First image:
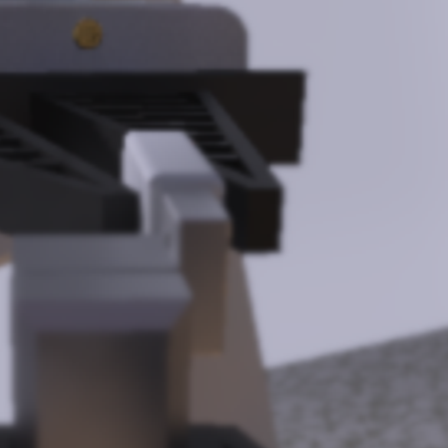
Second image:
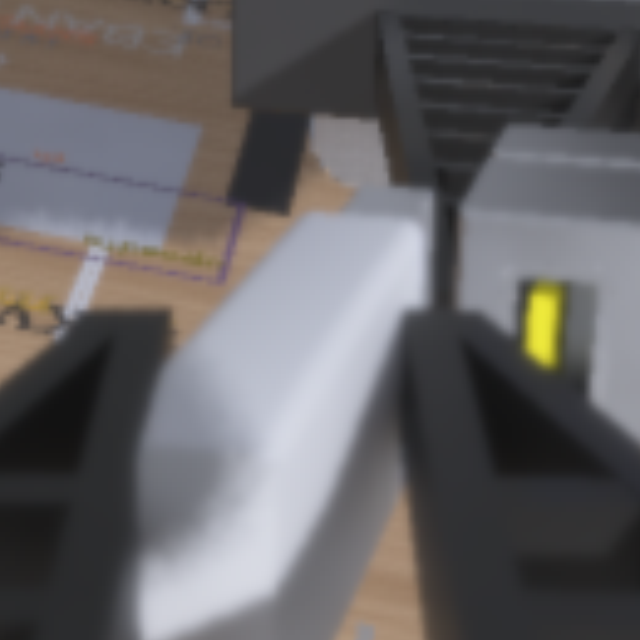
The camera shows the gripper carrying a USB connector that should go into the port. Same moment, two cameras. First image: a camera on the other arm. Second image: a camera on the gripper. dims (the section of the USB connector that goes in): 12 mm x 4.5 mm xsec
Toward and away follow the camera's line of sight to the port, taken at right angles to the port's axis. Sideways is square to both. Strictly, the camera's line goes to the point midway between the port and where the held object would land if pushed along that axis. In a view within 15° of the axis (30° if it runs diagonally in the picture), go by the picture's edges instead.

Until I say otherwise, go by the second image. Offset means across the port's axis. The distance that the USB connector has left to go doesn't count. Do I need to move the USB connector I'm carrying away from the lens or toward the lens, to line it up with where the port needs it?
I need to move it away from the lens.
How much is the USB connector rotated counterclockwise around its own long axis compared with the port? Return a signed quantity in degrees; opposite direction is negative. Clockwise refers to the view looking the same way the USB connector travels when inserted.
1
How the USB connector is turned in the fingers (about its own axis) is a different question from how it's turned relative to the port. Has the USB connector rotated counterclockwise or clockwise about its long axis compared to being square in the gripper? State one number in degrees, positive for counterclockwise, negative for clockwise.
-1
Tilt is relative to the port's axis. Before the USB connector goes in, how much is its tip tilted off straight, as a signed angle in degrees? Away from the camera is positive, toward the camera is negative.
+2°
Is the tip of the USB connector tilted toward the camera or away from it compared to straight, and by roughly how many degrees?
Away from the camera, 2°
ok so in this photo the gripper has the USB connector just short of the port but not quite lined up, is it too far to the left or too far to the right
too far to the left
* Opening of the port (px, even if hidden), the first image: (87, 349)
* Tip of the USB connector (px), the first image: (201, 288)
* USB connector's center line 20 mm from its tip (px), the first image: (173, 234)
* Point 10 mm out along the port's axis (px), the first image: (82, 319)
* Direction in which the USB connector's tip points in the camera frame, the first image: [0.07, 0.43, -0.90]
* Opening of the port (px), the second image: (550, 377)
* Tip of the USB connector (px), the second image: (393, 284)
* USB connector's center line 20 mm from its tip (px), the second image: (326, 391)
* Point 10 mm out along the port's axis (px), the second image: (530, 440)
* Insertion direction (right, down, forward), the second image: [0.23, -0.38, 0.90]
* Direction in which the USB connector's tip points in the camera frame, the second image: [0.22, -0.35, 0.91]
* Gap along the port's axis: 0 mm
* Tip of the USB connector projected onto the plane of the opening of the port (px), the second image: (394, 282)
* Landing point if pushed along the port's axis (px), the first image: (201, 289)
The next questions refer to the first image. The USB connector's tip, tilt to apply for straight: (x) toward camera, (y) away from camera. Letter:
x
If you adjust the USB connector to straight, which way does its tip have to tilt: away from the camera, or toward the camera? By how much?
Toward the camera, 2 degrees
